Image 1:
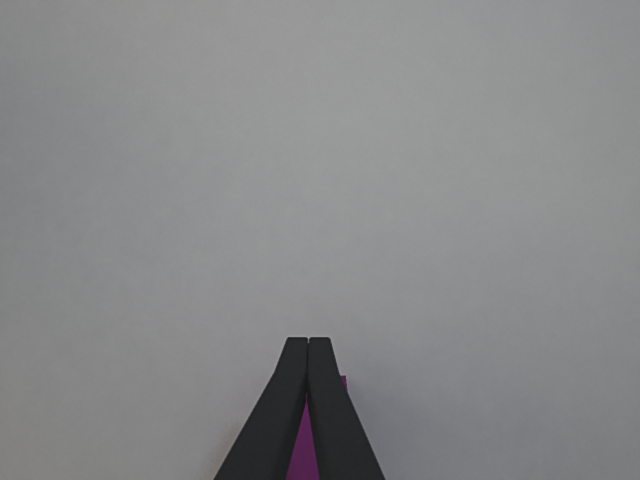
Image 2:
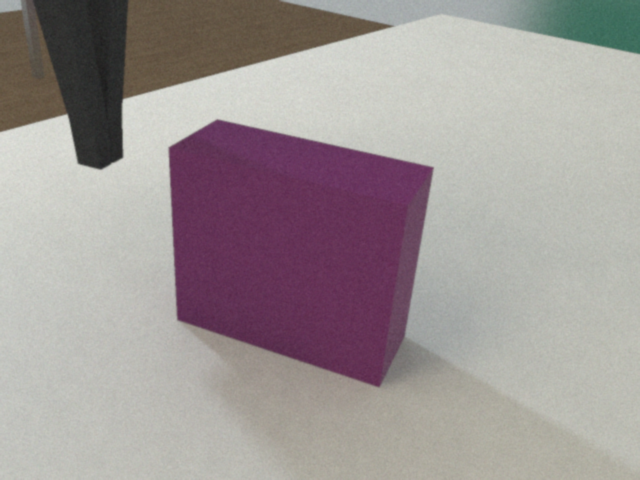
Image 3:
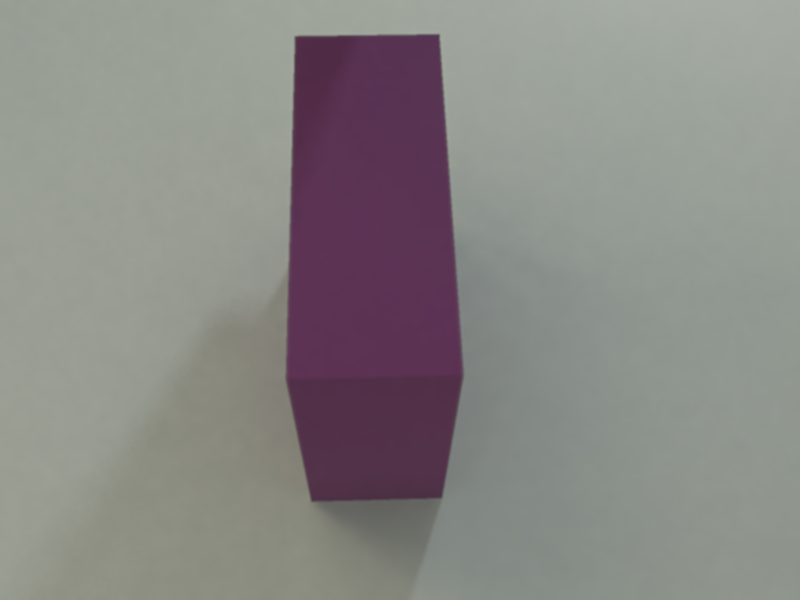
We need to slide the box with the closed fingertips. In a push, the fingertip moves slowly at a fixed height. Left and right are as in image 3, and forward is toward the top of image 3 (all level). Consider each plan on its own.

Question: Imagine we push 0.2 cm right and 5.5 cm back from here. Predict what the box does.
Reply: It slides along with almost no turn.

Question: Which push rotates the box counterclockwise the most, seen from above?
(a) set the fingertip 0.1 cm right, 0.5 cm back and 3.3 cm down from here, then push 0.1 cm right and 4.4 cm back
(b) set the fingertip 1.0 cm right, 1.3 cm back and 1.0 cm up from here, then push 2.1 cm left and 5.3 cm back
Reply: (b)

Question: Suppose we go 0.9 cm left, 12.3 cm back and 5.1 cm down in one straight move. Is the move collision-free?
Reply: No.
